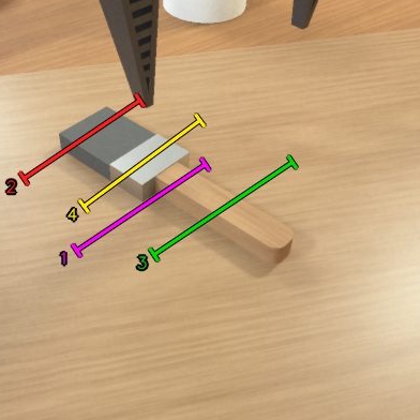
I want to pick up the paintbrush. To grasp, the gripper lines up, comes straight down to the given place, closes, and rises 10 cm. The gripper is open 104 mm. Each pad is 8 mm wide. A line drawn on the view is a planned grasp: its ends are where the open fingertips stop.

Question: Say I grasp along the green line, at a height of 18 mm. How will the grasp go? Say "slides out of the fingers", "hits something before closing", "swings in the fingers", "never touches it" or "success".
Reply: never touches it
